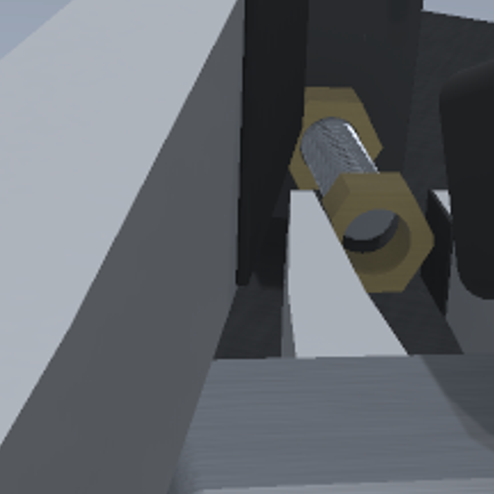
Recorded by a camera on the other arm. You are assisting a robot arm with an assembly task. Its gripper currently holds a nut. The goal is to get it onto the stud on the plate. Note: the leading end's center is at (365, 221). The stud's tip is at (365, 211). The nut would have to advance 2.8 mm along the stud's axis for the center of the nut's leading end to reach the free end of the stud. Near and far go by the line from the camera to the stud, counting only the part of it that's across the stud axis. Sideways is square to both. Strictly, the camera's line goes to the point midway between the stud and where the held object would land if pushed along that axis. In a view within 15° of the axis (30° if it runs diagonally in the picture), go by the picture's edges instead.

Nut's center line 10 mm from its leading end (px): (376, 241)
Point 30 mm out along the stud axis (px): (399, 276)
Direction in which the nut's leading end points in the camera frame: [-0.23, -0.22, 0.95]
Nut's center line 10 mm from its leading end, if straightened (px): (376, 241)
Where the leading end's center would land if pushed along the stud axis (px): (362, 215)
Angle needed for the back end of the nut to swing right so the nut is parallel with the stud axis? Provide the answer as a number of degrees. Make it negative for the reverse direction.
0
